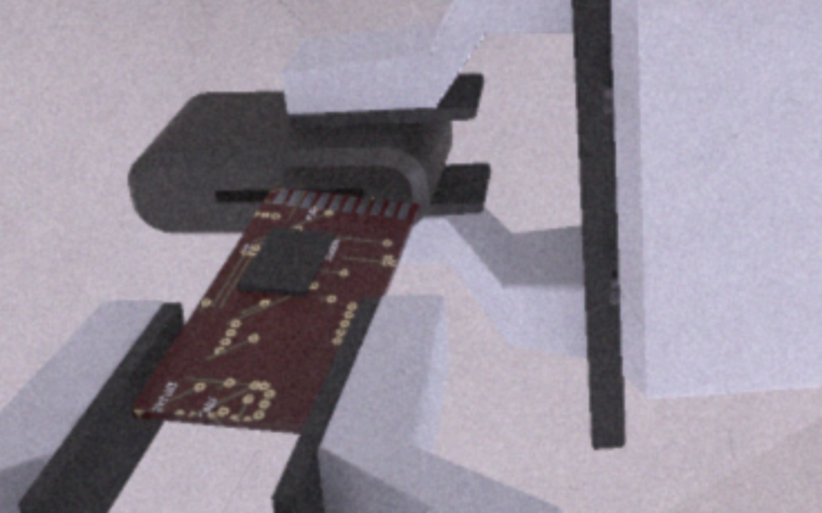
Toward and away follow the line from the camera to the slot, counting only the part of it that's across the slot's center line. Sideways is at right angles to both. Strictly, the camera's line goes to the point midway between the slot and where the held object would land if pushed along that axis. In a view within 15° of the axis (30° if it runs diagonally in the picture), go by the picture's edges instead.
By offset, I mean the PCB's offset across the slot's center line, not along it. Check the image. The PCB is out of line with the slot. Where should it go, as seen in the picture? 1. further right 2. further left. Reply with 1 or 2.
2
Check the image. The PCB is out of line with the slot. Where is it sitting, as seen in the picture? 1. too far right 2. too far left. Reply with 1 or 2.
1
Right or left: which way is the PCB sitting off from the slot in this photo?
right
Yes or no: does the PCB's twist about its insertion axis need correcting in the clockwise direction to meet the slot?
No
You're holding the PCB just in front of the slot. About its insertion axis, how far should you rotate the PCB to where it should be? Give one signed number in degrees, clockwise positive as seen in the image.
-9°
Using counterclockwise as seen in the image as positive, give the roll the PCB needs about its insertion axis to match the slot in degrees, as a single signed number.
9
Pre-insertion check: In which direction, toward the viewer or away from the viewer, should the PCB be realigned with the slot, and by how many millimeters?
Away from the viewer, 4.9 mm
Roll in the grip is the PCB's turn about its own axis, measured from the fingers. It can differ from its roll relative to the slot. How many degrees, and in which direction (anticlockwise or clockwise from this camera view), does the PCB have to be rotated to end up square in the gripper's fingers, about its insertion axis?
9°, anticlockwise
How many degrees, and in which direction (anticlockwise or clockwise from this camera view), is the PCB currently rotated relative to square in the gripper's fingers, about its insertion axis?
9°, clockwise
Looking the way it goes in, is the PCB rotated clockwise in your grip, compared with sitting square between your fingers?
Yes
